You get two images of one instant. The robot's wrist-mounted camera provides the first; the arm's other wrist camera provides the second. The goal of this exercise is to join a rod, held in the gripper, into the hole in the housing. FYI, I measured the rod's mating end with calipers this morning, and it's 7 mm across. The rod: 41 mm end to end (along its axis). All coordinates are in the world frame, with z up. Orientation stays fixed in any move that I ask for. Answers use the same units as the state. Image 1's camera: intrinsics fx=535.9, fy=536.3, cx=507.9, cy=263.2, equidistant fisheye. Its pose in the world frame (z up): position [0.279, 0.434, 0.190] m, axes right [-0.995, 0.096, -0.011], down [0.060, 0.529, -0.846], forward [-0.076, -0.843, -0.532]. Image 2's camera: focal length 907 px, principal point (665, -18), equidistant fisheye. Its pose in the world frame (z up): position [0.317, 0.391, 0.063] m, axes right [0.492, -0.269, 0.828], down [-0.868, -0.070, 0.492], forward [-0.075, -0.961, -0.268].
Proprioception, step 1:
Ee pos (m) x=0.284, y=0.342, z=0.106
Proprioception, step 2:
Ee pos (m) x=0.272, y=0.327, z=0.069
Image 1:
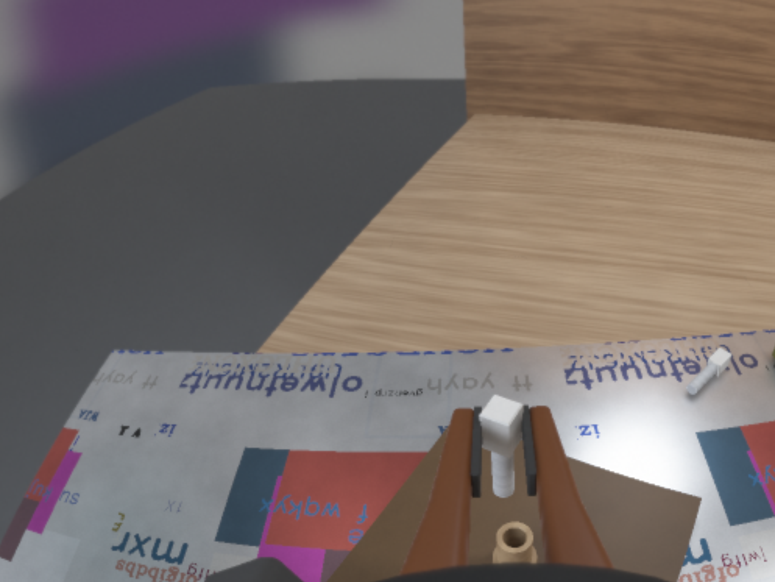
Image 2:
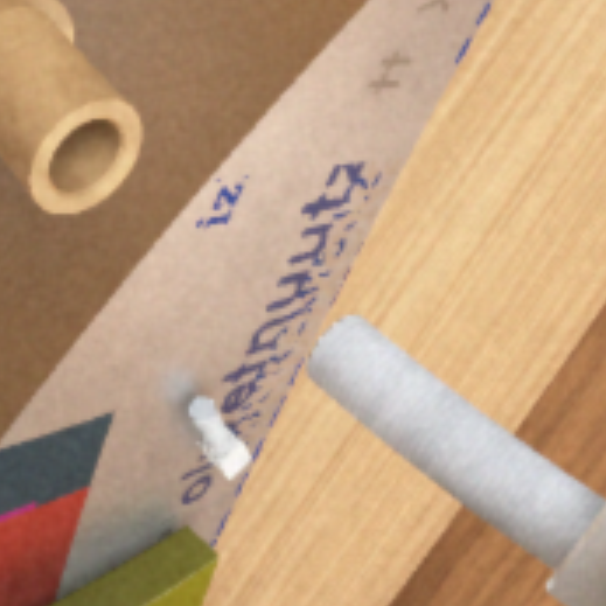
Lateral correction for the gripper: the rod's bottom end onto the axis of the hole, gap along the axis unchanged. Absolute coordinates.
x=0.269, y=0.329, z=0.069
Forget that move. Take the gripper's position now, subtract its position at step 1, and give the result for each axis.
x=-0.012, y=-0.015, z=-0.037
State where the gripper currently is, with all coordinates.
x=0.272, y=0.327, z=0.069
